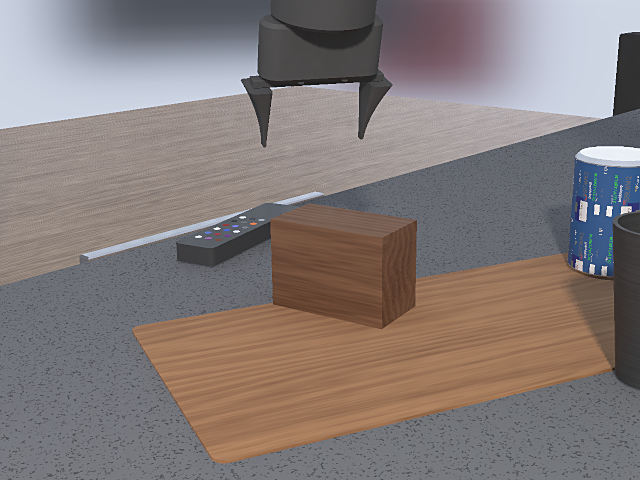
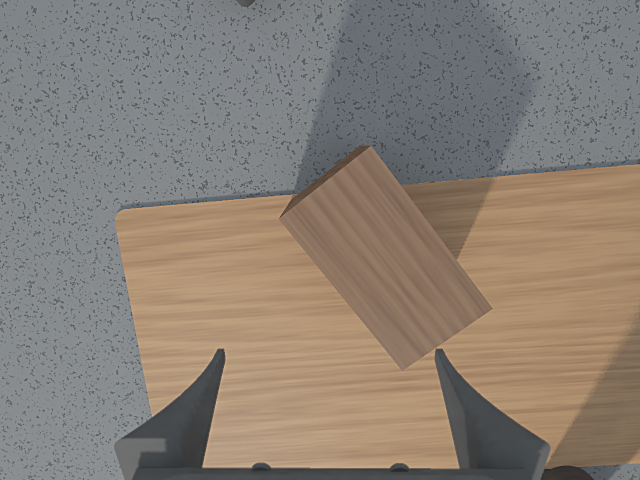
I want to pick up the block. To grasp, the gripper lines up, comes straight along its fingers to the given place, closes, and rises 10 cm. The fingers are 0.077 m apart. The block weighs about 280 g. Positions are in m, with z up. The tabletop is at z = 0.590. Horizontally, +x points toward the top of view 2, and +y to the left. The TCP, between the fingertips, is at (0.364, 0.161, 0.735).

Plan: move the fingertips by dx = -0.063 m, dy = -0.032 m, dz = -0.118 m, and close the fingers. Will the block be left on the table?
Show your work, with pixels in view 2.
Open fingertips: (318, 357) and (435, 357)
Their height above the table: 0.026 m
Way in: clear.
Between the pads: nothing. They close 0.016 m to the side of it.
Answer: Yes.

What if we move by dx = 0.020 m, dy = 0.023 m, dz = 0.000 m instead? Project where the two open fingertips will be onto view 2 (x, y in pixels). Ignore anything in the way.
(158, 303) and (372, 302)

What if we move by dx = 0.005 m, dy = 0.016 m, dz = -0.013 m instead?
(190, 327) and (385, 326)
